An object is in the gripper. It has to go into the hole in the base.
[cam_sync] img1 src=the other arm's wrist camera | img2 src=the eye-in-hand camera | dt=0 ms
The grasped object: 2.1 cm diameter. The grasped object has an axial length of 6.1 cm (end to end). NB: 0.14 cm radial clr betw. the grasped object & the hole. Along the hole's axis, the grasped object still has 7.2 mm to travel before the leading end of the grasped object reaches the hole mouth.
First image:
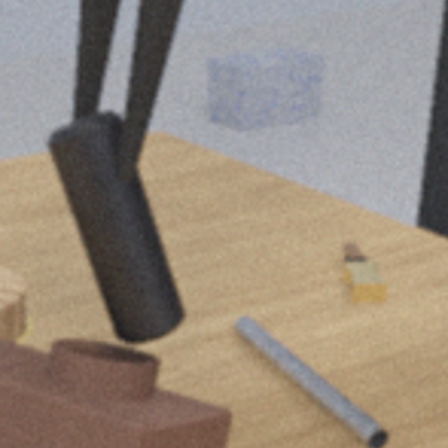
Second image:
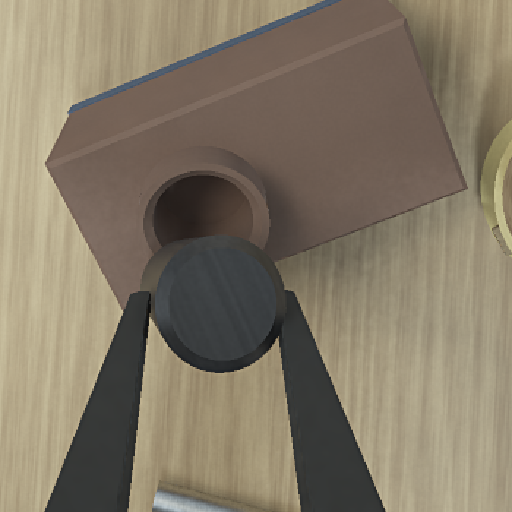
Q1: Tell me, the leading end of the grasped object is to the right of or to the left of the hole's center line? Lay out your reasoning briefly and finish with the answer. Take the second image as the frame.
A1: Tip at (186, 286), hole at (202, 225)
Gap along the axis ≈ 7.2 mm
Pushed straight in, it lands at (186, 269)
Its miss has a component of 14.5 px to the left
Scale that way ≈ 4.23 px/mm
Offset = 14.5 / 4.23 = 3.4 mm
Final answer: left
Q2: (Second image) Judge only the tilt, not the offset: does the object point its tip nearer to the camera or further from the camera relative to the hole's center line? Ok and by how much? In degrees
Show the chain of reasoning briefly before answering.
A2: Tip at (186, 286)
50 mm back along its center line: (214, 299)
If it were straight, that would be at (178, 447)
The difference has a component of 123.4 px nearer to the camera
At about 5.02 px/mm, that's 123.4 / 5.02 = 24.6 mm
Its rear end leans asin(24.6 / 50) = 29° that way, so its tip points further from the camera
Final answer: further, 29 degrees
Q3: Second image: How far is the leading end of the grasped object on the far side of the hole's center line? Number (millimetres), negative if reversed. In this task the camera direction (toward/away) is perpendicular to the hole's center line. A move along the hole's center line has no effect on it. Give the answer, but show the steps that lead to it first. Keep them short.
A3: The second image: tip at (186, 286), hole at (202, 225)
The first image: tip at (152, 332), hole at (106, 351)
Let g be the gap along the axis, d the offset away from the second image's camera, and s the offset to the right in the second image
s ≈ -3.4 mm
In the second image it looks 13.8 mm out along the axis: 0.46 g + 0.89 d + 0.02 s = 13.8
In the first image it looks 7.6 mm out along the axis: 0.98 g + 0.09 d + 0.15 s = 7.6
Solving: g = 7.2 mm, d = 11.9 mm
Final answer: 11.9
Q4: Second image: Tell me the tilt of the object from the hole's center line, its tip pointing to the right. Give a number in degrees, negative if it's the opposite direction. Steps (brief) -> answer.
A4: Tip at (186, 286)
50 mm back along its center line: (214, 299)
If it were straight, that would be at (178, 447)
The difference has a component of 31.0 px to the right
At about 5.92 px/mm, that's 31.0 / 5.92 = 5.2 mm
Its rear end leans asin(5.2 / 50) = 6° that way, so its tip points to the left
Final answer: -6
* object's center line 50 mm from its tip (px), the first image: (94, 161)
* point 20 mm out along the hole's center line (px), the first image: (118, 281)
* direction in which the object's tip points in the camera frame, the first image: [0.34, 0.87, 0.34]
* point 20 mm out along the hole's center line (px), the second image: (202, 270)
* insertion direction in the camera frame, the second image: [-0.01, -0.29, 0.96]
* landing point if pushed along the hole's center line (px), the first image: (148, 356)
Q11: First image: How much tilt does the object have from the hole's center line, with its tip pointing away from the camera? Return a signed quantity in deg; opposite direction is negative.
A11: 11
